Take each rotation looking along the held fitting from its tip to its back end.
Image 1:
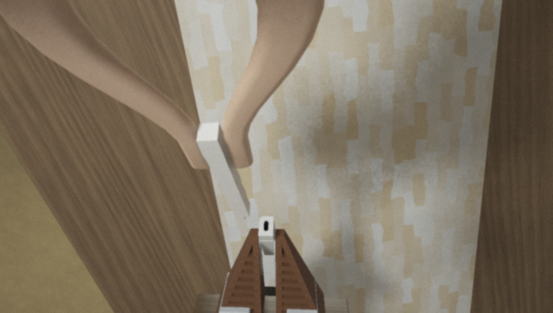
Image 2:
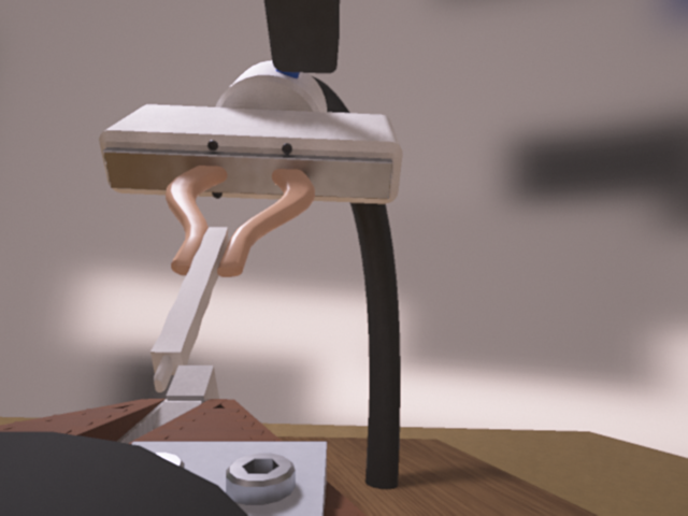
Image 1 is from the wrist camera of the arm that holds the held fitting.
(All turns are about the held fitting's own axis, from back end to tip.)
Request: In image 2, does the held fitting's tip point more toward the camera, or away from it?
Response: toward
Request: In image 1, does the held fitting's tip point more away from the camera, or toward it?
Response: away
